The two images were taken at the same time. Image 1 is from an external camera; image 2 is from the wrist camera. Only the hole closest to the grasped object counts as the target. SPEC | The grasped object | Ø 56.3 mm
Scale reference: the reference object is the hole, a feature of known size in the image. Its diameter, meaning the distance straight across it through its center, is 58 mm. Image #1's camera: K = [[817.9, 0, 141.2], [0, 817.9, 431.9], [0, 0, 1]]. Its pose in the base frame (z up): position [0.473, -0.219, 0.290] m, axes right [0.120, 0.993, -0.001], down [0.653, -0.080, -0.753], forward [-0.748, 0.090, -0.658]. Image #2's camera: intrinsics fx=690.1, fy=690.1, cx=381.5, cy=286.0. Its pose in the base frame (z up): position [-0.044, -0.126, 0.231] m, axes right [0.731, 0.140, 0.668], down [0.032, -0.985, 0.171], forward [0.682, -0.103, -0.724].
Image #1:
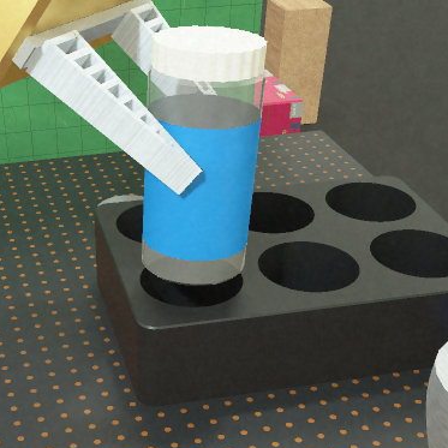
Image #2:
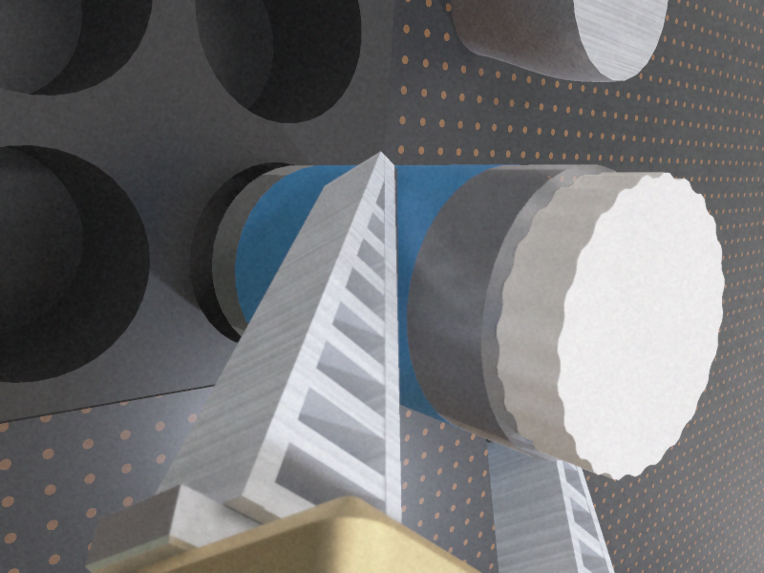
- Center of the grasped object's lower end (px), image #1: [192, 263]
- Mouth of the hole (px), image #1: [191, 279]
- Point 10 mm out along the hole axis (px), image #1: [192, 263]
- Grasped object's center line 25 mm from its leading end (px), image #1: [195, 220]
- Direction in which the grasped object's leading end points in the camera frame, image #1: [-0.03, 0.79, 0.62]
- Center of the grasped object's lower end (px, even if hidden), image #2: [295, 260]
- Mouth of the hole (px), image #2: [276, 257]
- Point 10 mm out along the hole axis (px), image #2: [294, 261]
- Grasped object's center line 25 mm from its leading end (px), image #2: [345, 270]
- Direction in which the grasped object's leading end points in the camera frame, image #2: [-0.64, -0.13, 0.76]
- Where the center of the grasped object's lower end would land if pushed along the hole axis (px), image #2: [276, 256]
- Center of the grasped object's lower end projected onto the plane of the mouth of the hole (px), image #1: [192, 279]

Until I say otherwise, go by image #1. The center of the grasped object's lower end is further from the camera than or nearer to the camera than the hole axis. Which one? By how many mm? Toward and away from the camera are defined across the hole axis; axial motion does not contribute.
Nearer, 0.1 mm

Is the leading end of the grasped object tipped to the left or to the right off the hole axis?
Left

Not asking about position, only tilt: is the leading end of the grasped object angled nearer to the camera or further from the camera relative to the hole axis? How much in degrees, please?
Nearer, 3°

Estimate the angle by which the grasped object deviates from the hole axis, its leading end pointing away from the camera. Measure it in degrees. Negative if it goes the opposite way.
-3

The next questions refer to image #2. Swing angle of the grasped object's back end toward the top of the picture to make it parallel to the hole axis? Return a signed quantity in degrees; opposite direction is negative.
-2

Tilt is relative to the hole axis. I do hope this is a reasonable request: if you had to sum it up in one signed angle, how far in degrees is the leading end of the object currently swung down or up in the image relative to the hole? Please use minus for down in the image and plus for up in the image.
-2°
